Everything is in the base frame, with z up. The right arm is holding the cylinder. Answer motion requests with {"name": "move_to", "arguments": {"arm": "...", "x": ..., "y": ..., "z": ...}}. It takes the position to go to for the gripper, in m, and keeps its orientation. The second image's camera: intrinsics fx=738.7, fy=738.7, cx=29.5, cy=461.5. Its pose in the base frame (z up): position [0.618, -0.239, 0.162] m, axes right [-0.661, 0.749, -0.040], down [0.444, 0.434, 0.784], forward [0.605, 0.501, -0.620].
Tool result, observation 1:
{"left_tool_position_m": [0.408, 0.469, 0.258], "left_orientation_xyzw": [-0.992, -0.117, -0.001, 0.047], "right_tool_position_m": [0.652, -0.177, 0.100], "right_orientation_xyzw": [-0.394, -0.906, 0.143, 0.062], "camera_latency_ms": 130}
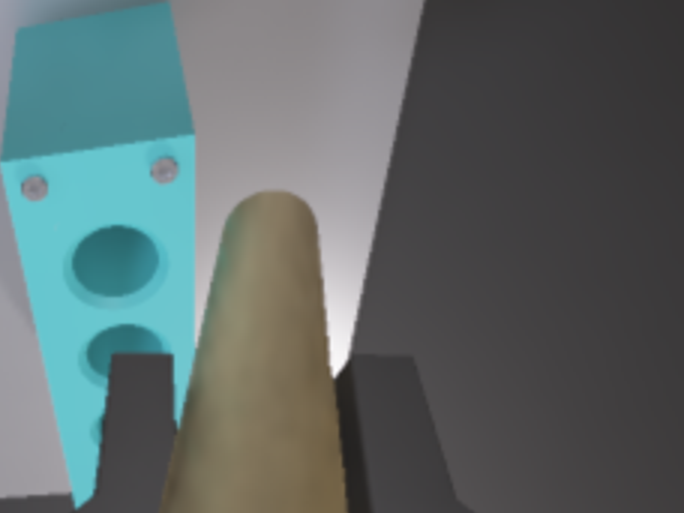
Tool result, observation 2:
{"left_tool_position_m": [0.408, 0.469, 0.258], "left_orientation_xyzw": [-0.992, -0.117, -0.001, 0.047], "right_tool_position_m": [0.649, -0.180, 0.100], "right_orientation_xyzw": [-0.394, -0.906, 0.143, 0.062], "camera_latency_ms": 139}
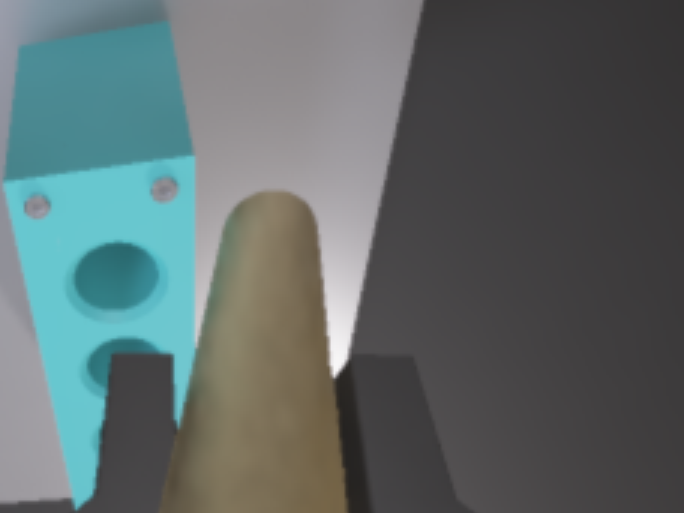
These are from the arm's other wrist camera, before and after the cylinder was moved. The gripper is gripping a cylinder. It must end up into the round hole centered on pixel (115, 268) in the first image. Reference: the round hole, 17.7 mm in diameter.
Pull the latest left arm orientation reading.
[-0.992, -0.117, -0.001, 0.047]
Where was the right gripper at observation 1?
[0.652, -0.177, 0.100]
